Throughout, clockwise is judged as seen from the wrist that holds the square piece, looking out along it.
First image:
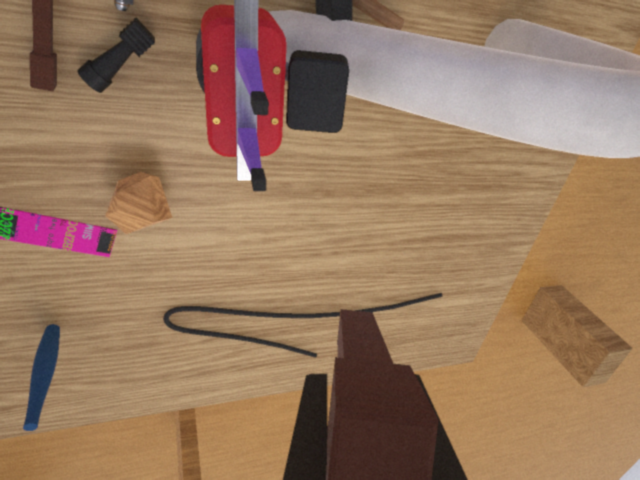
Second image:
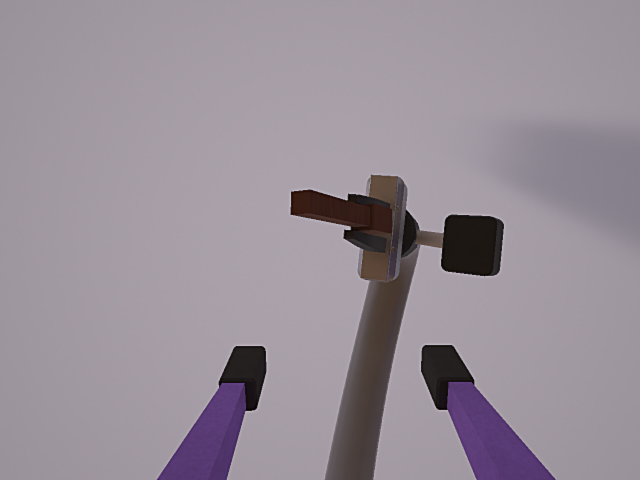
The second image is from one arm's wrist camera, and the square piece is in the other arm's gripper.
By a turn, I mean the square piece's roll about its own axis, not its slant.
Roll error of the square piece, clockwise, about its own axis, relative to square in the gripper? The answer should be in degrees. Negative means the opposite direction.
+6
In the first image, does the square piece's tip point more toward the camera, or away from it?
Away
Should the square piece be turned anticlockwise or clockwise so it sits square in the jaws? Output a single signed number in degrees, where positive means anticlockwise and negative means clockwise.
+6
